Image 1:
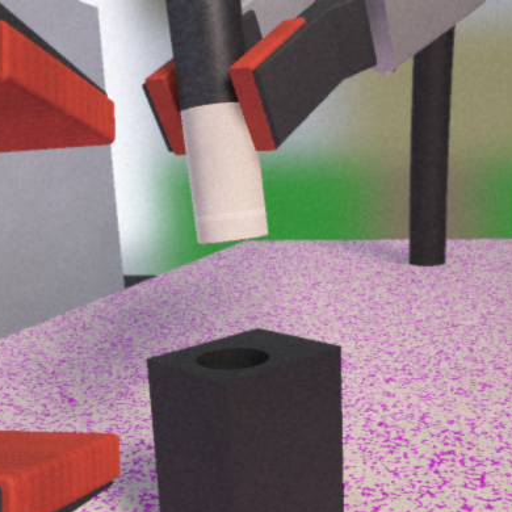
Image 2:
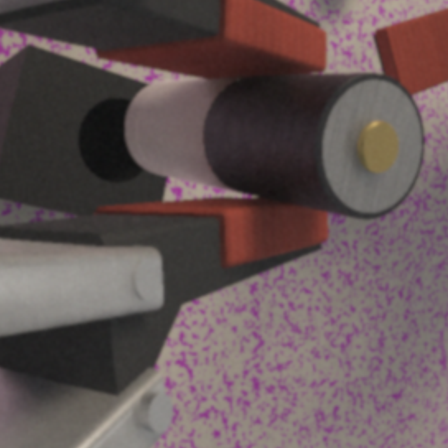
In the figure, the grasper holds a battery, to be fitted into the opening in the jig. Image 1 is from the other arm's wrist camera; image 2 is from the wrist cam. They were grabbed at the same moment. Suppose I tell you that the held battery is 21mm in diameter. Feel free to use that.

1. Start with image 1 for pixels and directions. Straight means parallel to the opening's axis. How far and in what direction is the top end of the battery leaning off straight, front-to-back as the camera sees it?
3.2° away from the camera
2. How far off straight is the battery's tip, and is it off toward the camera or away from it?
3.2°, toward the camera
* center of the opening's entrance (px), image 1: (232, 358)
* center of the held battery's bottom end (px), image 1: (233, 239)
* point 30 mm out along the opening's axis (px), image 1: (227, 262)
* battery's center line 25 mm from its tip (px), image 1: (222, 153)
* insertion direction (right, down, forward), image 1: [0.05, 0.97, 0.23]
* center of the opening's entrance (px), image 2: (117, 140)
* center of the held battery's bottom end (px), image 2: (167, 127)
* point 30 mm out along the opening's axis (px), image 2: (161, 135)
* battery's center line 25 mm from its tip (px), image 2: (220, 132)
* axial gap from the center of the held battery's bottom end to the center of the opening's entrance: 37 mm
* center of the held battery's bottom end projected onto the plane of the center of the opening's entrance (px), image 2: (111, 135)
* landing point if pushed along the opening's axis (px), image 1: (239, 357)
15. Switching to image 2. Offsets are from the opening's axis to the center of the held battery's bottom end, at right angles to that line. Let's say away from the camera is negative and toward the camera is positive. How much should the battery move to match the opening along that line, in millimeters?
-2 mm
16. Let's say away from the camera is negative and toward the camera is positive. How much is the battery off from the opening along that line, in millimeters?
+2 mm
